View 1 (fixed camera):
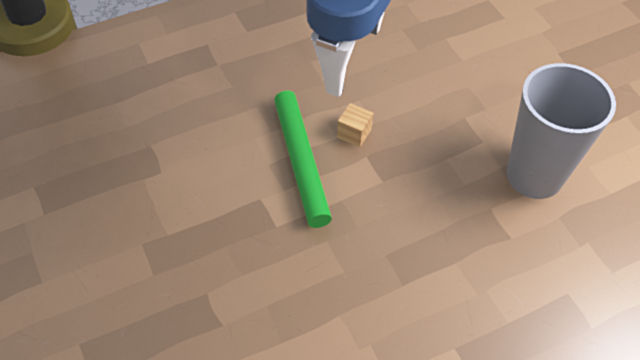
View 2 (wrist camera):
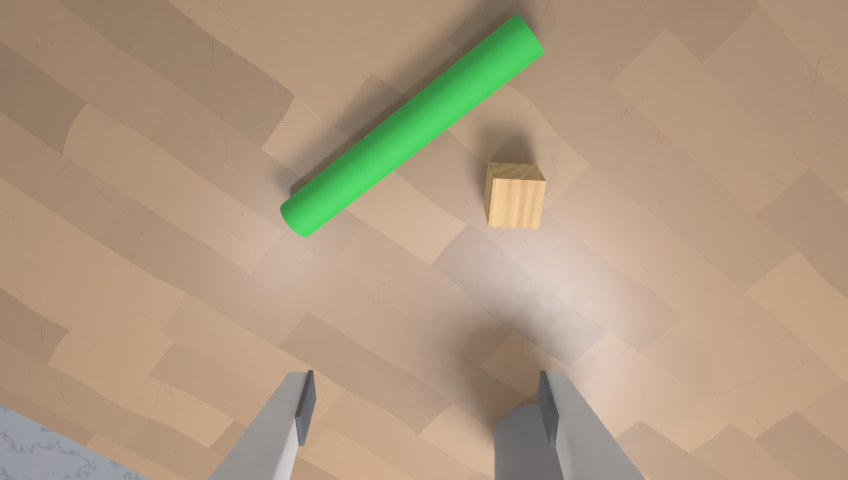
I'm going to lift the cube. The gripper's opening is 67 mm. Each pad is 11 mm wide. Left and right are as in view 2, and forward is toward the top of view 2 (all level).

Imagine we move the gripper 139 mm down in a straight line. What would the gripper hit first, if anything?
The cube
